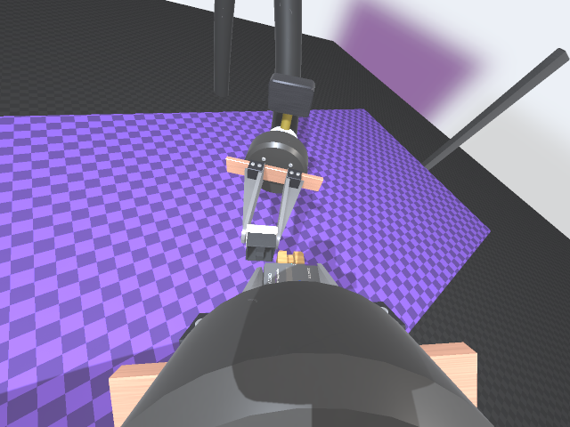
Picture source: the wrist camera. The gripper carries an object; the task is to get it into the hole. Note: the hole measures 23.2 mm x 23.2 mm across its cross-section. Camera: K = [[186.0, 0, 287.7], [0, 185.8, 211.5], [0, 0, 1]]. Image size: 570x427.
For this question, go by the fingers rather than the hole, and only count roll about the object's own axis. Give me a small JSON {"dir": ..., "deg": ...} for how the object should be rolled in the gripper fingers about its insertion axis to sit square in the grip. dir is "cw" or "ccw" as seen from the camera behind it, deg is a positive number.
{"dir": "ccw", "deg": 11}

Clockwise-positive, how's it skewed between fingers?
+11°

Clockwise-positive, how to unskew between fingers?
-11°

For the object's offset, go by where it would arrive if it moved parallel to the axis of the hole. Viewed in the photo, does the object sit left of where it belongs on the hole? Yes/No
No

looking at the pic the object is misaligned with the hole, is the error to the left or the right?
to the right

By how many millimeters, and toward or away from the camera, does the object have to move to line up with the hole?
4.3 mm toward the camera.

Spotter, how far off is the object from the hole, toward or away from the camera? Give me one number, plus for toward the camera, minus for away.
-4.3 mm

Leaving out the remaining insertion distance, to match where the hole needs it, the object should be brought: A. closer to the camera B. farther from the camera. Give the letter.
A
